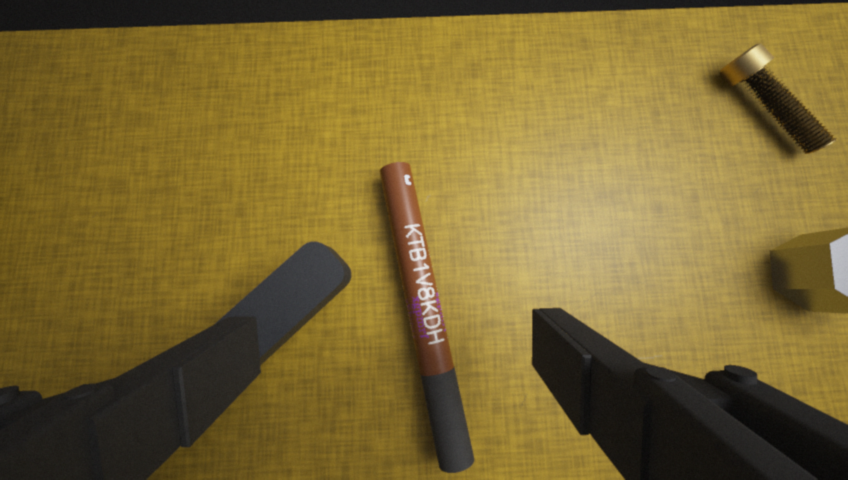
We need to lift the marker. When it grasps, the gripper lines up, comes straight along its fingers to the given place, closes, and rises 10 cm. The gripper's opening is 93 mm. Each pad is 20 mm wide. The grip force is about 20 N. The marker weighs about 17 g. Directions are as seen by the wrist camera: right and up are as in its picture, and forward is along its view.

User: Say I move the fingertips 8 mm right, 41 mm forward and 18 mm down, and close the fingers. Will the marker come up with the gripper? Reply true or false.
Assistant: true

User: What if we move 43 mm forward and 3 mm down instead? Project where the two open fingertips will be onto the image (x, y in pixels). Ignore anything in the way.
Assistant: [305, 321] and [501, 316]

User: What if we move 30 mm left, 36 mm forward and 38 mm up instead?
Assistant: [234, 235] and [439, 229]

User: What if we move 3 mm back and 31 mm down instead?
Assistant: [256, 440] and [534, 431]

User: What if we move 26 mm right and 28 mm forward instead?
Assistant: [352, 323] and [569, 317]

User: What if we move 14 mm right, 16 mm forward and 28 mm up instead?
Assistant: [316, 259] and [554, 253]

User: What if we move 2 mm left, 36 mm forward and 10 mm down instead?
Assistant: [294, 340] and [500, 334]

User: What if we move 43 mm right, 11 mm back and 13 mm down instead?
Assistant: [381, 400] and [684, 391]
